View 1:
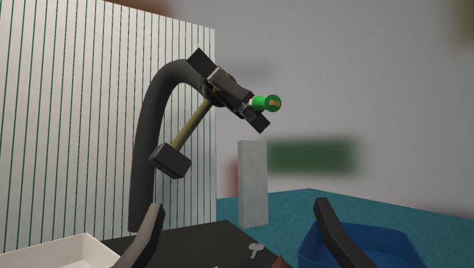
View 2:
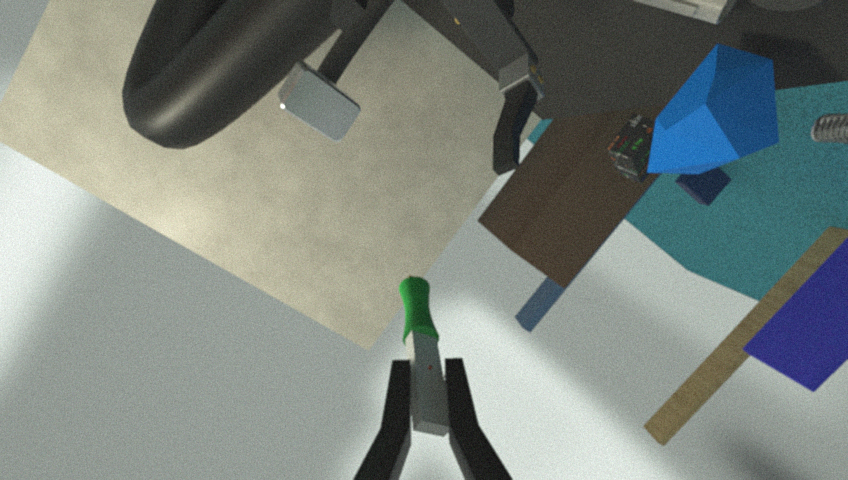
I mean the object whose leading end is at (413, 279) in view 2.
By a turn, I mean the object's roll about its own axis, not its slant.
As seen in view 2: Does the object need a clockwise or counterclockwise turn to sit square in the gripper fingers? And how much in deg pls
Counterclockwise, 31°
